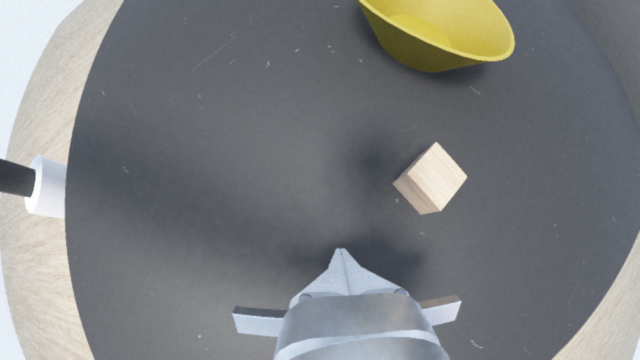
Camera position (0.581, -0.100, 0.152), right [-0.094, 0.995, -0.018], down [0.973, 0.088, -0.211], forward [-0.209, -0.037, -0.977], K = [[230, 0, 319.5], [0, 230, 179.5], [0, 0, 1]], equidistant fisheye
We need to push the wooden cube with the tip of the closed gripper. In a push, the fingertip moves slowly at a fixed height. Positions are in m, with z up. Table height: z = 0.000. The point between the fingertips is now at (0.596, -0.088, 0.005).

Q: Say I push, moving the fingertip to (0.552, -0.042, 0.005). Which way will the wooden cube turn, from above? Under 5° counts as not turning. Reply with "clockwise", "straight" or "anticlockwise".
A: straight
